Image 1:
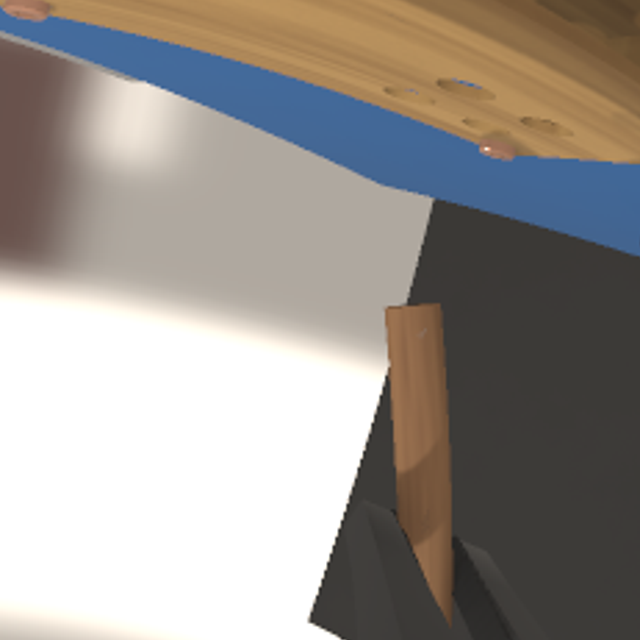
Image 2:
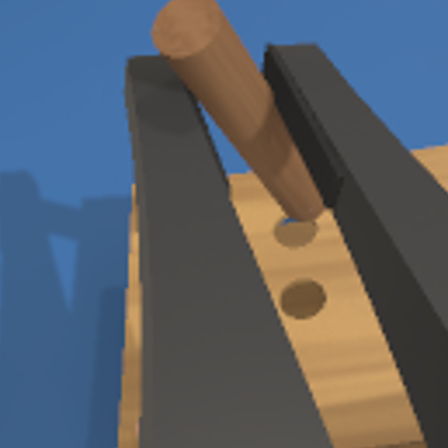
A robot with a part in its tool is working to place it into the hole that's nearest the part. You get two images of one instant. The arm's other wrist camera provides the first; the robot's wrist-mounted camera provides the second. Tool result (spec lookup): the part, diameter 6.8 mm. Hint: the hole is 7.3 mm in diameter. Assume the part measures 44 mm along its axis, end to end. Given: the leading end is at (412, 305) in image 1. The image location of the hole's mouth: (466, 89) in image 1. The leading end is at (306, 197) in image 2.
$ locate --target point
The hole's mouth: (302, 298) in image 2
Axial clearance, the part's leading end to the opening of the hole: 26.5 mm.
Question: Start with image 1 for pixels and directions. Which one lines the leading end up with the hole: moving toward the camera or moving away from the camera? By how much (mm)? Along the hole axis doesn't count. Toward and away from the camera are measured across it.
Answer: toward, 0.1 mm
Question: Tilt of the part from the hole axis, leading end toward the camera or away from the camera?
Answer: away
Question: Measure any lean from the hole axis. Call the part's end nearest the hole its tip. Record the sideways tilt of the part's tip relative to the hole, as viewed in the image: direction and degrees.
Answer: Left, 21°
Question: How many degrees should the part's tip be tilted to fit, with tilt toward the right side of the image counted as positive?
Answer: 21°
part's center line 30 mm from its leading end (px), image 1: (425, 547)
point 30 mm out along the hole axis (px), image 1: (404, 333)
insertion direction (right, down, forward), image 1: [0.23, -0.94, -0.25]
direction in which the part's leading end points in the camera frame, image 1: [-0.10, -0.99, -0.12]
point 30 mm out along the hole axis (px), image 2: (306, 181)
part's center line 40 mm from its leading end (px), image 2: (202, 47)
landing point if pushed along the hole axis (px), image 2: (302, 298)
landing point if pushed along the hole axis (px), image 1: (465, 89)
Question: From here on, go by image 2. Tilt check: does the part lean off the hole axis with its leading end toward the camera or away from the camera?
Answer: away
